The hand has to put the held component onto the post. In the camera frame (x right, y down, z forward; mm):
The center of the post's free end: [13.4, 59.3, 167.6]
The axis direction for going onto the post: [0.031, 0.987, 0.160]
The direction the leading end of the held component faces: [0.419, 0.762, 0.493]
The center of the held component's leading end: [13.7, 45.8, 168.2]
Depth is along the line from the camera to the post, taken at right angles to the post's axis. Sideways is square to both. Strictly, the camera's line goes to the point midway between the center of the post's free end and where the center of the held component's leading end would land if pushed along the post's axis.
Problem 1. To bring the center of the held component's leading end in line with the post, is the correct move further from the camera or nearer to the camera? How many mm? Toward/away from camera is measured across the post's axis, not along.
nearer, 2.8 mm
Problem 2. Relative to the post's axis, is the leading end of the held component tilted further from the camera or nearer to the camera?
further
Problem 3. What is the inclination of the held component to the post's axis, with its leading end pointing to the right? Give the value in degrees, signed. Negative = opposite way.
21
